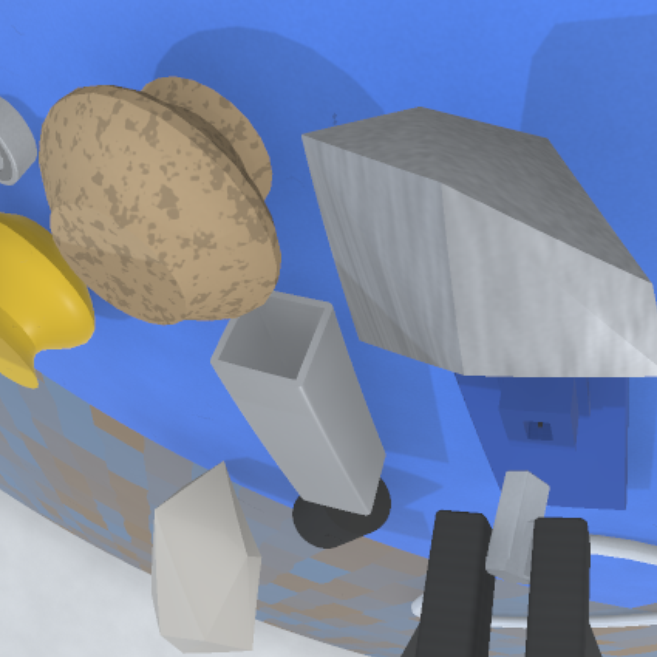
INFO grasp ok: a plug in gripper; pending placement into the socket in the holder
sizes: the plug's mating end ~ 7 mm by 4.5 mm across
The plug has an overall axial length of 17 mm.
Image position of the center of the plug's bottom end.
x=528, y=478
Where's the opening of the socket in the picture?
x=538, y=431
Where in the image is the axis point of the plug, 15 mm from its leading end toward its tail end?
x=510, y=562
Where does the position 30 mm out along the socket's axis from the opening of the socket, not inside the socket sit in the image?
x=517, y=593
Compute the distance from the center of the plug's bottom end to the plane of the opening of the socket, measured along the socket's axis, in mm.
10.6 mm
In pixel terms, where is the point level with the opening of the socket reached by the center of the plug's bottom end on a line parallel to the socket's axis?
x=536, y=423
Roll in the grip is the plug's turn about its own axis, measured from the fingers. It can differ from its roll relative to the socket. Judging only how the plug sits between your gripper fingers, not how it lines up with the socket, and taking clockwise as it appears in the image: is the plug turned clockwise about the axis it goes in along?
No
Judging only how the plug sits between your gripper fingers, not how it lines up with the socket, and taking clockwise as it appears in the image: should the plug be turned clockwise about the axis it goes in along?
Yes
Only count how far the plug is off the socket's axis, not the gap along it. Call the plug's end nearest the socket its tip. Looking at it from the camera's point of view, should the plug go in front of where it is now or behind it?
behind
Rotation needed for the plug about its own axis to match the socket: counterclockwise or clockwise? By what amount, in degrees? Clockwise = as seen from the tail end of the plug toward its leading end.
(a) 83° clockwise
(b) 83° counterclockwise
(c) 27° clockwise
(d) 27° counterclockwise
c
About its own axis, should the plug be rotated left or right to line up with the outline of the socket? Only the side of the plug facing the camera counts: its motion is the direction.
Right
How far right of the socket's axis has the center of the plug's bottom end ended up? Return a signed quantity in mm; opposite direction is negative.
-0.6
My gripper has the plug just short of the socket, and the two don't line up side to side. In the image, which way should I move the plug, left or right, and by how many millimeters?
Right, 0.6 mm
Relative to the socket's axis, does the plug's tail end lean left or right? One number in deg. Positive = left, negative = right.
+4
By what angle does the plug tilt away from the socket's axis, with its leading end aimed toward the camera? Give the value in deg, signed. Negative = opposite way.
+3
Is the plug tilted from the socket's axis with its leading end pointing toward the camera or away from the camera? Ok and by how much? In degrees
Toward, 3°
